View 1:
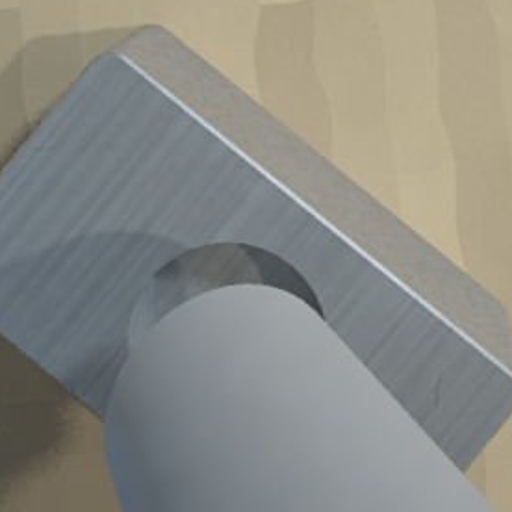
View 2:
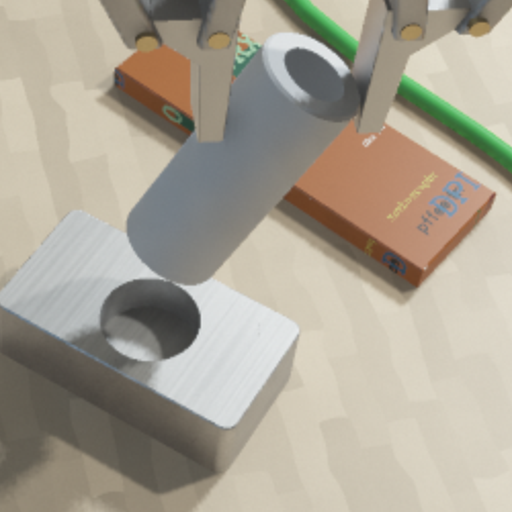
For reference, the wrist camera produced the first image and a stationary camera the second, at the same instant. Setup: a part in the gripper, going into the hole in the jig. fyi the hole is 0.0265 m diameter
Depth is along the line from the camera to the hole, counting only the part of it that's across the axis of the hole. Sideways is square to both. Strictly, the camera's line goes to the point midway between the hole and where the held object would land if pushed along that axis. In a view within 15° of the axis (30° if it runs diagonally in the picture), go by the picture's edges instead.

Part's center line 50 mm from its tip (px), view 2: x=278, y=116
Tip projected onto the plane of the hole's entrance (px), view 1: x=264, y=305
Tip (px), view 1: x=228, y=408

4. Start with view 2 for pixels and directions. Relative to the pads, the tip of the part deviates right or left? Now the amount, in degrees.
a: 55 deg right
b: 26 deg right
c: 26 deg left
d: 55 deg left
c
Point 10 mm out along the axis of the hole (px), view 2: x=152, y=296

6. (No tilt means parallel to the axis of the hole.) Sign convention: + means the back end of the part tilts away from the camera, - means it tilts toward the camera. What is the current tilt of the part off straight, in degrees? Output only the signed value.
+6
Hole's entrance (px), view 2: x=150, y=318
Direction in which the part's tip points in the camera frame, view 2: [-0.51, 0.59, 0.63]
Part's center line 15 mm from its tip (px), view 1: x=271, y=480
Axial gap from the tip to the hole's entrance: 26 mm

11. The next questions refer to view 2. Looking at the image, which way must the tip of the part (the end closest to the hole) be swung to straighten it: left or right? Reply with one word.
right
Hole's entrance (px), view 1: x=227, y=343

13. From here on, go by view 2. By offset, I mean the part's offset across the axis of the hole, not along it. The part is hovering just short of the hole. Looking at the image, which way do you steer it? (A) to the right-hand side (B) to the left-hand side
B

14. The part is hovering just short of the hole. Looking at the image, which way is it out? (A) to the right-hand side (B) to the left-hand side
A

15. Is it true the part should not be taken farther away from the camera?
Yes
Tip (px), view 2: x=172, y=242
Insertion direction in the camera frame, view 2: [-0.09, 0.61, 0.78]
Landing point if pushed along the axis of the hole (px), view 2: x=166, y=302
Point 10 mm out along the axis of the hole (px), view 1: x=212, y=380

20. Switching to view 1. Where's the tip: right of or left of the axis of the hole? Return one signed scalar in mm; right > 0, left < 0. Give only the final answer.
3
